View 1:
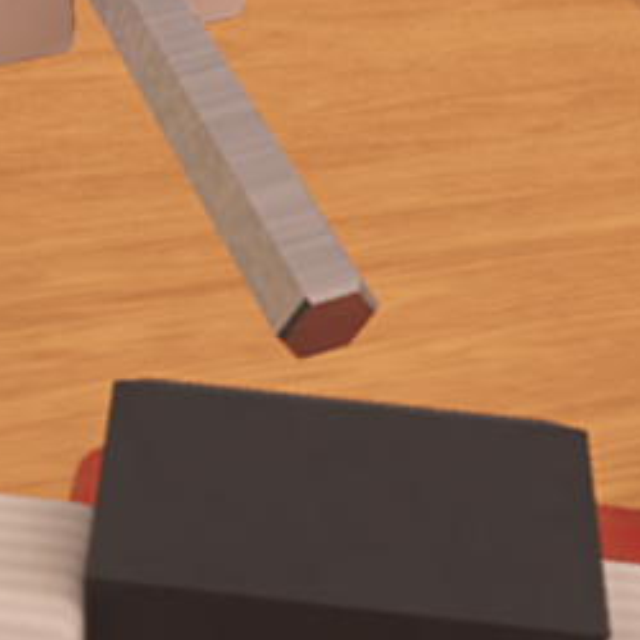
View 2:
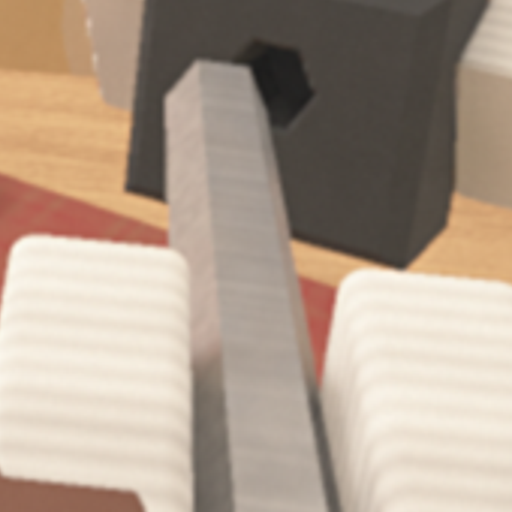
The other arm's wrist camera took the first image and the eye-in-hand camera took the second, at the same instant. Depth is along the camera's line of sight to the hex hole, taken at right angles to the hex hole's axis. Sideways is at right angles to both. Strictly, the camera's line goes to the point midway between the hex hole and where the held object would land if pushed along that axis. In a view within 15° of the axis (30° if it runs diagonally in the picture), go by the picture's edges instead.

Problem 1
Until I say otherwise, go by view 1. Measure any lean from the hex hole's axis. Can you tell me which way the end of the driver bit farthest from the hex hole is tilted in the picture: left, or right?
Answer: Left

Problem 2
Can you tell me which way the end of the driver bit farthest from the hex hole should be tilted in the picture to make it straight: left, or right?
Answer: Right

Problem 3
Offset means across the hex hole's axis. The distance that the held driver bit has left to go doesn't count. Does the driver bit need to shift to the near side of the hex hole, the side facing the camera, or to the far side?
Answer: far

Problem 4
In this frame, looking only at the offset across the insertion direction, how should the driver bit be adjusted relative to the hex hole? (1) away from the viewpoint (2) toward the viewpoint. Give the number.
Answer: 1

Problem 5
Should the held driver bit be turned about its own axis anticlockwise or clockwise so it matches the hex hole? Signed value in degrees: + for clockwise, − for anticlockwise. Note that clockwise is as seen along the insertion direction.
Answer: -3

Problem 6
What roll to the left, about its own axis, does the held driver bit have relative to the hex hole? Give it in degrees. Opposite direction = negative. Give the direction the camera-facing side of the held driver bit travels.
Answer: 3
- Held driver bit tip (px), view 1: [331, 325]
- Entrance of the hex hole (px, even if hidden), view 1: [325, 479]
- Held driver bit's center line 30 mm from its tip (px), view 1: [184, 77]
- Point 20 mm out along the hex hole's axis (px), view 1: [331, 267]
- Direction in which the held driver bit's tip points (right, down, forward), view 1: [0.34, 0.75, -0.57]
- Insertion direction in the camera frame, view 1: [-0.11, 0.79, -0.60]
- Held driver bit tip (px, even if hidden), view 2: [215, 103]
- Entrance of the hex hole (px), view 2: [268, 86]
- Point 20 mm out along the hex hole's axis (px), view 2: [175, 143]
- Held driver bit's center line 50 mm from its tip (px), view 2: [247, 401]
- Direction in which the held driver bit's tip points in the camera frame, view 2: [0.10, -0.35, 0.93]
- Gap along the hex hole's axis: 12.6 mm
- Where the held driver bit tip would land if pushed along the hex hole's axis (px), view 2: [271, 69]
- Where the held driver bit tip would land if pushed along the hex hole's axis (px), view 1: [327, 466]

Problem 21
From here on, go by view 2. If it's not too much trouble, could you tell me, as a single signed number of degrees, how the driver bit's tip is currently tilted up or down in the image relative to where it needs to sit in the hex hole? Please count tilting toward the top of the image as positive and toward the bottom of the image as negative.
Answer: +18°

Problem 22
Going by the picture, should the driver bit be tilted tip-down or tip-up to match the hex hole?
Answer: tip-down
